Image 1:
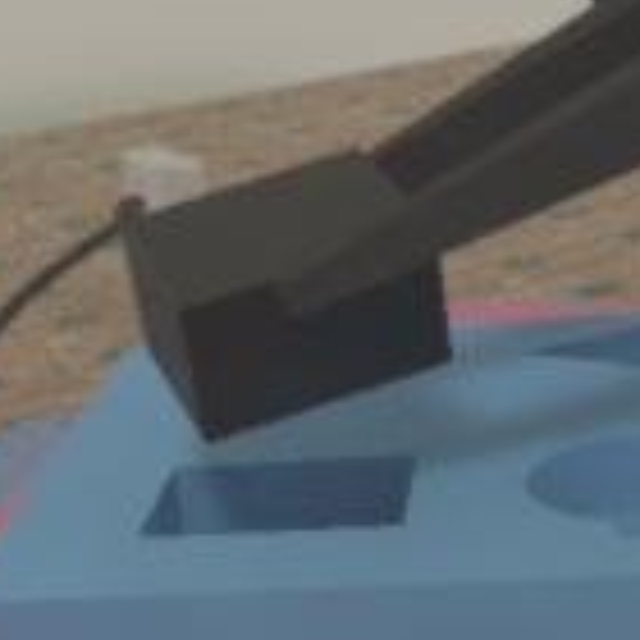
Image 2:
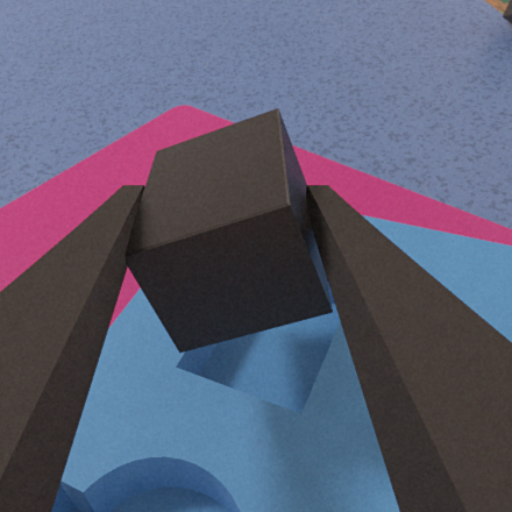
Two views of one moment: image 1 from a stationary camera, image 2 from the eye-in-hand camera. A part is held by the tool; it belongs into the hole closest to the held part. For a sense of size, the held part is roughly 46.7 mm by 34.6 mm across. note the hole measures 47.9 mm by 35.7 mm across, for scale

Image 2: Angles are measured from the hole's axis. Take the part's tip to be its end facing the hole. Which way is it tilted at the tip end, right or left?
right
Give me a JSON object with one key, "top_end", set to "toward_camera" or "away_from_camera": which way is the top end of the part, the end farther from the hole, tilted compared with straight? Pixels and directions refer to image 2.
{"top_end": "away_from_camera"}
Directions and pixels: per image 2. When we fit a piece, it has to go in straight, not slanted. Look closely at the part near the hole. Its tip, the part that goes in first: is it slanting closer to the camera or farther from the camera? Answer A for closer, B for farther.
A
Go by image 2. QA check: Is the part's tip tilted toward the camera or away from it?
The tip is tilted 8° toward the camera.
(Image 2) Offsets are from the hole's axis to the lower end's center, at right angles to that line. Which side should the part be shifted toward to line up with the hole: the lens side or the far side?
the far side
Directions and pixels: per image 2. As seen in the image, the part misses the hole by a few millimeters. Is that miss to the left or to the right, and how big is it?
To the left, 3.0 mm
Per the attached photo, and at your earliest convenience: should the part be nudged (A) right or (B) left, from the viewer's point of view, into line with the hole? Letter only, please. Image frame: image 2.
A
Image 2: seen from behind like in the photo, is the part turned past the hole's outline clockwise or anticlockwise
anticlockwise
